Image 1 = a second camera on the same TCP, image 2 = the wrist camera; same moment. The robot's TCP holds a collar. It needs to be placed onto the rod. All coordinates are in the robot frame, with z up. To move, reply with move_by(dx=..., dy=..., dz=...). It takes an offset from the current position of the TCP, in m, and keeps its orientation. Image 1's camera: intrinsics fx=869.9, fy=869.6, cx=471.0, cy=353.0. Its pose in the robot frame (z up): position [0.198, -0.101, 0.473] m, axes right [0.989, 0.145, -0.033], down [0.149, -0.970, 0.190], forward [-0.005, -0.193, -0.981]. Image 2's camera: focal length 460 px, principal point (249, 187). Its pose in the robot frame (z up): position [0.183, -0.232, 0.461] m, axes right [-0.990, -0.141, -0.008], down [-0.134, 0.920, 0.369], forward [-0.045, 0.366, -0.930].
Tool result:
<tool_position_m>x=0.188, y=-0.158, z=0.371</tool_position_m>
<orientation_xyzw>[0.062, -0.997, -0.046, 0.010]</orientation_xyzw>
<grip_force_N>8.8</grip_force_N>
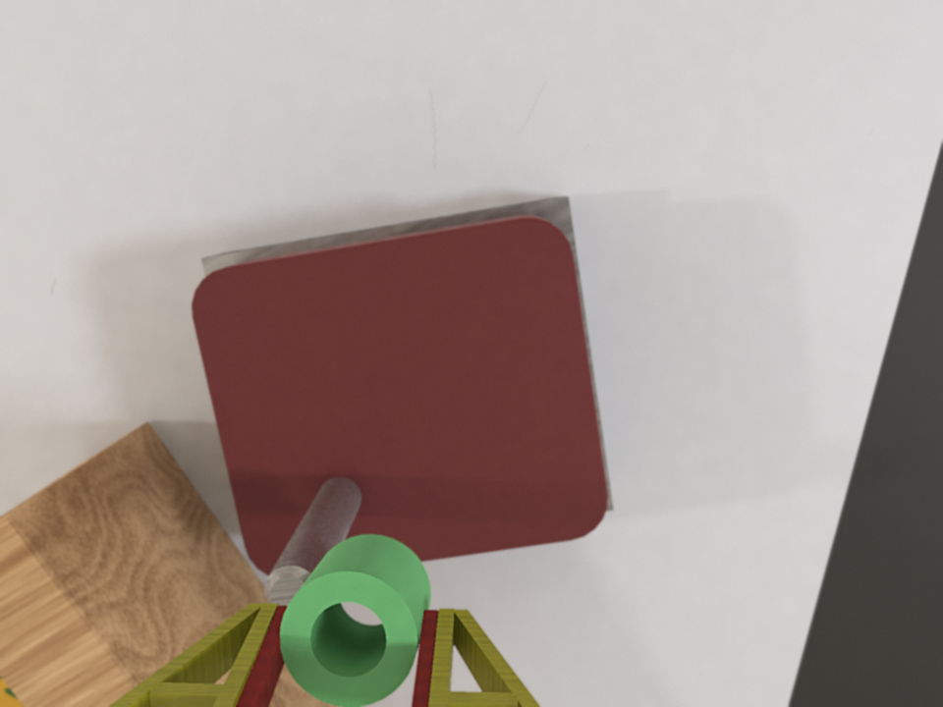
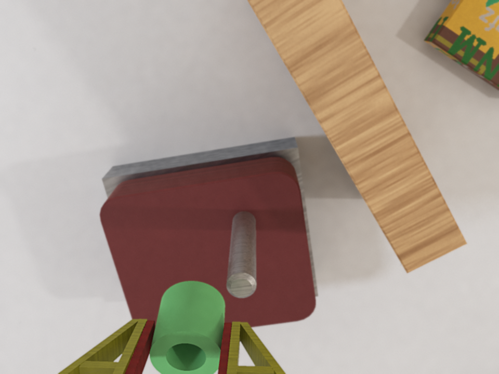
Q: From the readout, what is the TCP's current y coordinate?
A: -0.158 m
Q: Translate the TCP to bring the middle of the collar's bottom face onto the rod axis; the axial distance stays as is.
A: move_by(dx=-0.012, dy=-0.004, dz=0.000)
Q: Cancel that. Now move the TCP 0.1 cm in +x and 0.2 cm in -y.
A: move_by(dx=0.001, dy=-0.002, dz=0.000)
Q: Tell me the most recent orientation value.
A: [0.062, -0.997, -0.046, 0.010]
